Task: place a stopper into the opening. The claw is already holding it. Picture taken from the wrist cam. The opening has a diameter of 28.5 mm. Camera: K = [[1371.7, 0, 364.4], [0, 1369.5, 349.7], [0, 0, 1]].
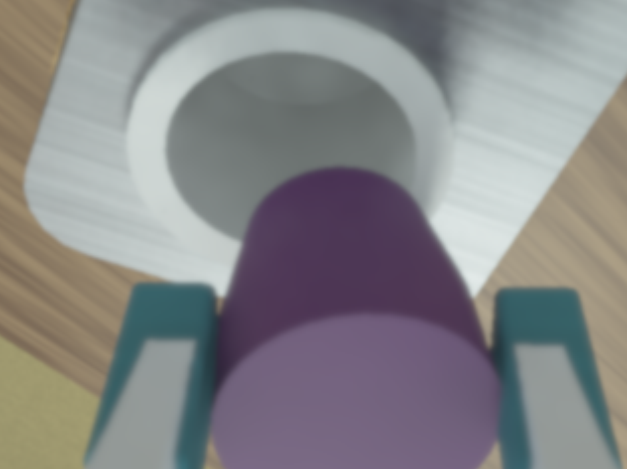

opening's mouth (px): [291, 158]
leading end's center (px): [336, 241]
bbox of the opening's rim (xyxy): [165, 51, 417, 252]
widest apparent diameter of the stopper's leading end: 182 px
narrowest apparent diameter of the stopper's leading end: 142 px
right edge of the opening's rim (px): [417, 165]
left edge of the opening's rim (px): [164, 152]
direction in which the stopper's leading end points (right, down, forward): [-0.09, -0.68, 0.73]
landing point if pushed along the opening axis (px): [336, 227]
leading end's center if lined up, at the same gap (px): [290, 173]
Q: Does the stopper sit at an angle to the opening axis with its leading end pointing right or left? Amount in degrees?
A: 5° left
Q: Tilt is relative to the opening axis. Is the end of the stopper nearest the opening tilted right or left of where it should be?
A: left
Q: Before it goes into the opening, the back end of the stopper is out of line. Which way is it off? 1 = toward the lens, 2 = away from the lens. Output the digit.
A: 1
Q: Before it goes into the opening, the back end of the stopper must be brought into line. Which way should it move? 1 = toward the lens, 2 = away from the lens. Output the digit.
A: 2
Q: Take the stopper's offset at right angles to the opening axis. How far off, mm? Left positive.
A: -5.6 mm
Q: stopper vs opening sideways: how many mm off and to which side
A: 5.6 mm, right
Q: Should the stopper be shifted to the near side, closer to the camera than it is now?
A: Yes
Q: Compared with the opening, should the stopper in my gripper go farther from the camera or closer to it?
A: It should go closer to the camera.
